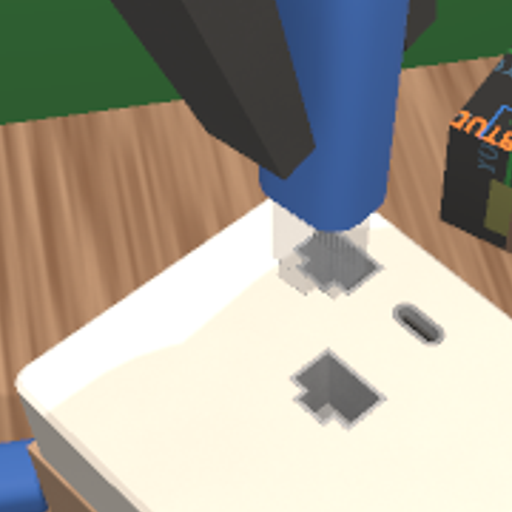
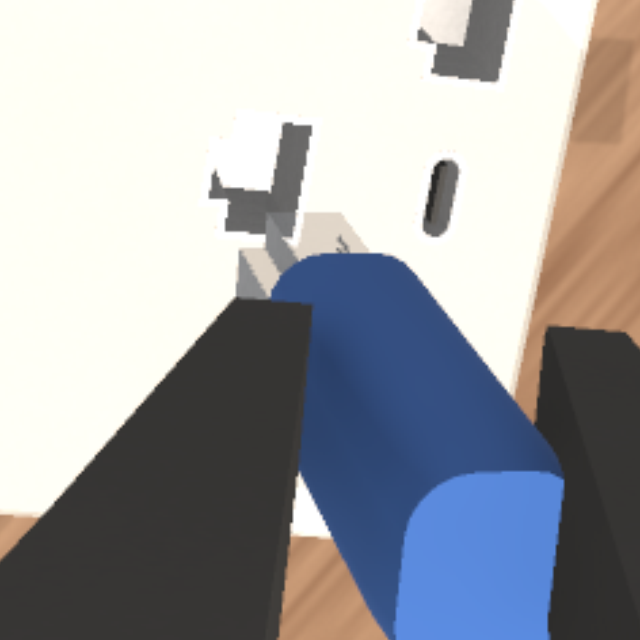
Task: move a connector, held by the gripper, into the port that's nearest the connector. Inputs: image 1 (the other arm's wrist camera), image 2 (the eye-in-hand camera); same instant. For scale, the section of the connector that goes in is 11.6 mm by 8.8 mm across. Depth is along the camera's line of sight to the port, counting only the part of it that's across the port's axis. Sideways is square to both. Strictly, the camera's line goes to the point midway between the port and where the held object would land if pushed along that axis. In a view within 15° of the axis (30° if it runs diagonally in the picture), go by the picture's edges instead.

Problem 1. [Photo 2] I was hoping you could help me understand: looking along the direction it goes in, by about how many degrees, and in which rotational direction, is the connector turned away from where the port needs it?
5° counterclockwise
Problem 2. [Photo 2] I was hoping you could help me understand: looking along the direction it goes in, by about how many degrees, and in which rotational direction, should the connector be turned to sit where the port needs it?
5° clockwise
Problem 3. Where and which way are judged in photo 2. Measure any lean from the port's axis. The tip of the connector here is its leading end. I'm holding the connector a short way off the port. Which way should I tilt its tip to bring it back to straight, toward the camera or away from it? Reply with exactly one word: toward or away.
away
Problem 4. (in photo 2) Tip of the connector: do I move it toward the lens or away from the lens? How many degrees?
Away from the lens, 2°
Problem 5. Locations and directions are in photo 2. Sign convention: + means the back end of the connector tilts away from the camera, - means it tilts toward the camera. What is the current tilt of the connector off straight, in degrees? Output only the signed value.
+2
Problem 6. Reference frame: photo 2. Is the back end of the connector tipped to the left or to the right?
right
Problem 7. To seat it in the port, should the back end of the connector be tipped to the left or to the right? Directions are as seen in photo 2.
left
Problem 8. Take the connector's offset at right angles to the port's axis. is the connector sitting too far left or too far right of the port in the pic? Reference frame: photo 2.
too far left
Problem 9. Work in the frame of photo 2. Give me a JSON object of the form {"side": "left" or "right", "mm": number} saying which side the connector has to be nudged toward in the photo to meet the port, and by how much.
{"side": "right", "mm": 1.3}
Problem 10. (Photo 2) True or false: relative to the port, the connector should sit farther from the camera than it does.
True
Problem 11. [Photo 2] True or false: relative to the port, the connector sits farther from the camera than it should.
False
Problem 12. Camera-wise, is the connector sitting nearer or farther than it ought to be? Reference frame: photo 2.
nearer
